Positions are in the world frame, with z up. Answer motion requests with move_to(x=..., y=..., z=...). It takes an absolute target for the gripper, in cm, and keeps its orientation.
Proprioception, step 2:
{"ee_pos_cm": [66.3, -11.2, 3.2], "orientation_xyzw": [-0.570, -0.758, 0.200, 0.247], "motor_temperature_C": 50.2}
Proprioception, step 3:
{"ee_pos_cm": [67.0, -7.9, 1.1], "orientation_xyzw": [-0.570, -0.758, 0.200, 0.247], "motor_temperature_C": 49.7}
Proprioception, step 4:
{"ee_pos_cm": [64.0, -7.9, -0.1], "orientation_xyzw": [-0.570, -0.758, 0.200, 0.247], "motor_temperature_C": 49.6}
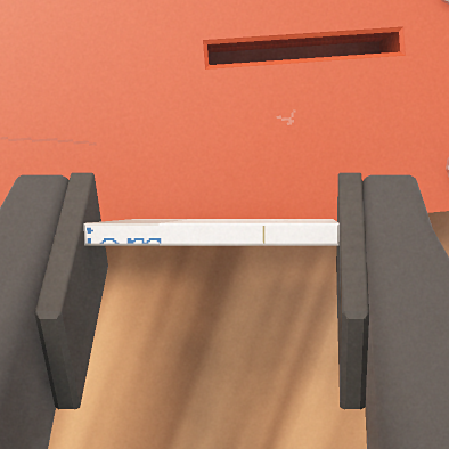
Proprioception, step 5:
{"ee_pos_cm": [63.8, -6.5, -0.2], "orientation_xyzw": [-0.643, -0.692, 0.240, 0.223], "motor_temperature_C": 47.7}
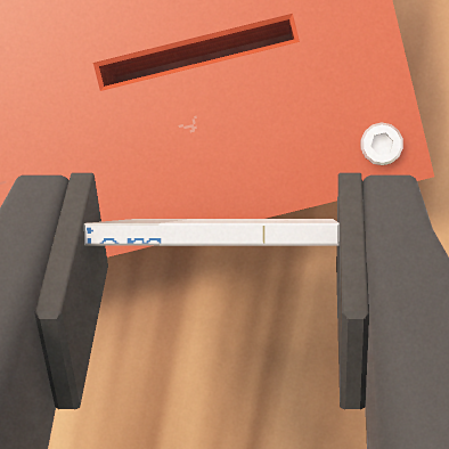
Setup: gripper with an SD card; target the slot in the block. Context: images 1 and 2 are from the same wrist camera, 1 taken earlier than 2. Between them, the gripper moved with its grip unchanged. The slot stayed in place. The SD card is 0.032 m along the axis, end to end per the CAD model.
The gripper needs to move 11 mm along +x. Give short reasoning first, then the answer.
Now at [63.8, -6.5, -0.2]
Move by [1.1, 0.0, 0.0]
x: 63.8 + 1.1 = 64.9
y: -6.5 + 0.0 = -6.5
z: -0.2 + 0.0 = -0.2
Final answer: move_to(x=64.9, y=-6.5, z=-0.2)
